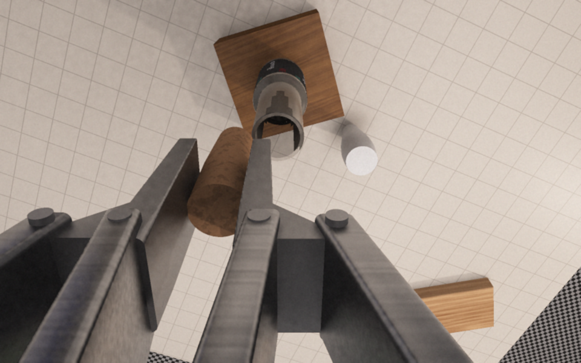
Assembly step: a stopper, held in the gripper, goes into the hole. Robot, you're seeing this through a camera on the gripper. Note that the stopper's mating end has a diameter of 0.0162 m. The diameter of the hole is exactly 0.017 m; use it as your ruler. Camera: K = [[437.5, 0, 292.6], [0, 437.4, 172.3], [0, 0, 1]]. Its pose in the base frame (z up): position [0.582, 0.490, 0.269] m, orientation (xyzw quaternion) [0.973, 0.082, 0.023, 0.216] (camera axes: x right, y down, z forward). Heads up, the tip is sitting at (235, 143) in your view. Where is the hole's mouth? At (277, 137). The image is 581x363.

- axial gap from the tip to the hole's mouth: 0.7 cm
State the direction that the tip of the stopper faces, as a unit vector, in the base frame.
[-0.01, 0.05, -1.00]
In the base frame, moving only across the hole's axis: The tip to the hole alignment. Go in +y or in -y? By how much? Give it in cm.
+y, 0.2 cm
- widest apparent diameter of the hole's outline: 45 px
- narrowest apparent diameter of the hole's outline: 42 px
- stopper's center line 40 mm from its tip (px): (221, 200)
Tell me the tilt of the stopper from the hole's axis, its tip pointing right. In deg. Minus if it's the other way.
-1
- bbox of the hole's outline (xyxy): [255, 115, 300, 157]
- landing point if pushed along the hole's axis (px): (237, 136)
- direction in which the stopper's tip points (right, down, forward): [-0.01, -0.47, 0.88]
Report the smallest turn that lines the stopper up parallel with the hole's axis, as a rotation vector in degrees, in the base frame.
[-3, -1, 0]
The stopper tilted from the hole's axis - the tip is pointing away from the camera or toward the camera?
toward
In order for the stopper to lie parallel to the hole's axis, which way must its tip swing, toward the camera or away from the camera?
away
